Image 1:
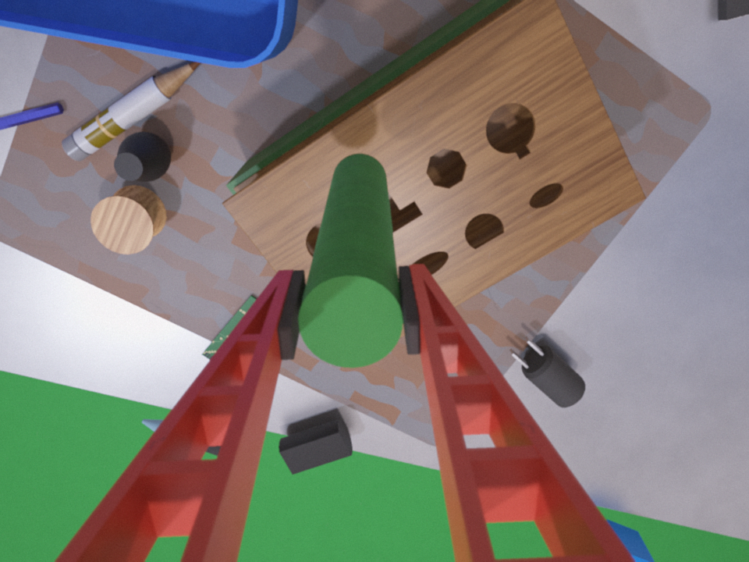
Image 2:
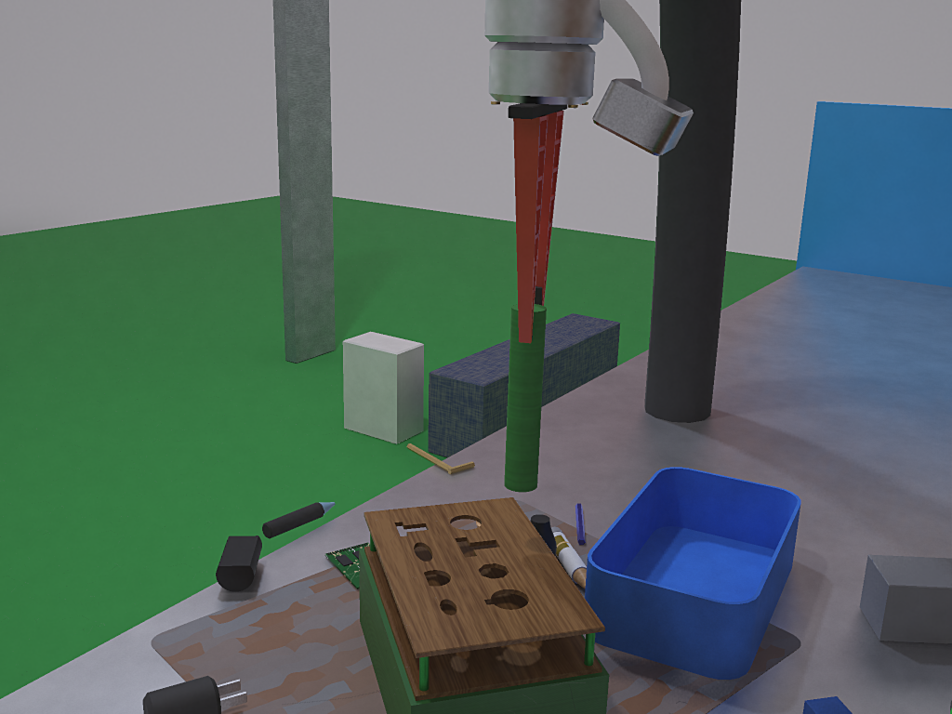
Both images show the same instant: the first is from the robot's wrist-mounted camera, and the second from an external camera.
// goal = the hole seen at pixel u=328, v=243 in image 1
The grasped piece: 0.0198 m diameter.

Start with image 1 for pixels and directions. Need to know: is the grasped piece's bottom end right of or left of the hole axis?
right

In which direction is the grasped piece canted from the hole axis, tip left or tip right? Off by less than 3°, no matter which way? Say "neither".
neither

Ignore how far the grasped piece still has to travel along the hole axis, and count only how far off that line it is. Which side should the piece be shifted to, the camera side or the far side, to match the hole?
The far side, 39.9 mm.

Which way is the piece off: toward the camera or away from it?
Toward the camera, 39.9 mm.
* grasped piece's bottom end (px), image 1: x=359, y=180
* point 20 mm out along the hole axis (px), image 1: x=325, y=259
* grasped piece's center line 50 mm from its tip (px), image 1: x=356, y=224
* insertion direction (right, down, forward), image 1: [-0.02, -0.41, 0.91]
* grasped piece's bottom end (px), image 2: x=520, y=485
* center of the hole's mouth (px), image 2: x=465, y=522
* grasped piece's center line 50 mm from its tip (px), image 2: x=524, y=406
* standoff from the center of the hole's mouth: 38.4 mm
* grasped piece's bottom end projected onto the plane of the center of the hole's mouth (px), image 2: x=518, y=542
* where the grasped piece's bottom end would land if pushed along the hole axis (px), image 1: x=360, y=158
